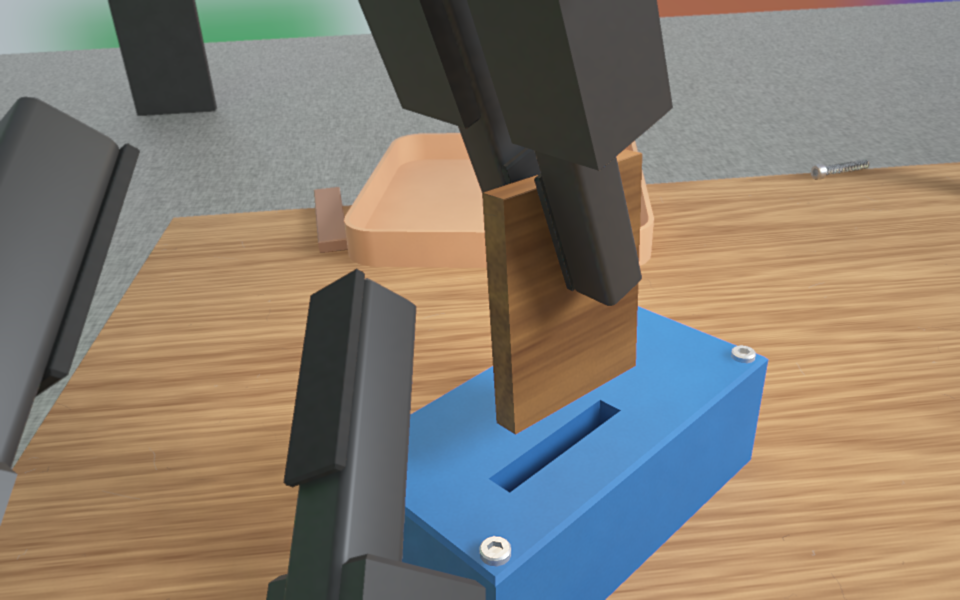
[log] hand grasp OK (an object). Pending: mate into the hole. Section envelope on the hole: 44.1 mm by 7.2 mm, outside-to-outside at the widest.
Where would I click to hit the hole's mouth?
(558, 442)

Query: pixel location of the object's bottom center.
(569, 393)

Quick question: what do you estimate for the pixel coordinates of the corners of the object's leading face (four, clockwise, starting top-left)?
(496, 423), (616, 357), (636, 366), (515, 435)

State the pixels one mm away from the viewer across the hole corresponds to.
2.5

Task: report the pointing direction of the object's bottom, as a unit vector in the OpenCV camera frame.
[0.06, 0.90, 0.43]

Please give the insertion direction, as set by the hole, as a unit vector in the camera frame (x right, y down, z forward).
[0.04, 0.87, 0.49]

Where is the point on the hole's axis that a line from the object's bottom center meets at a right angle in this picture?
(559, 400)

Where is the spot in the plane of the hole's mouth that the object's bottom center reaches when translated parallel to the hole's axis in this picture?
(568, 436)

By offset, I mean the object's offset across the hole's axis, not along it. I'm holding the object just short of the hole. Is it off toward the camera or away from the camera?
It's off away from the camera.

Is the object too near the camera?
No

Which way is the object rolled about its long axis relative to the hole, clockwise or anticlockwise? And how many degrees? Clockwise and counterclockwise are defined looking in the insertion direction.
Clockwise, 4.0°

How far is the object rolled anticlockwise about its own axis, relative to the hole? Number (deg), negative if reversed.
-4.0

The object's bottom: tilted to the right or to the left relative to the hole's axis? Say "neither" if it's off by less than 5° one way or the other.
neither

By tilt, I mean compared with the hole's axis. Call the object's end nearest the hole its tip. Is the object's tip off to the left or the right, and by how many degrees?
The right, 1.8°

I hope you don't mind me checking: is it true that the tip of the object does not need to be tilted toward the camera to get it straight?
Yes
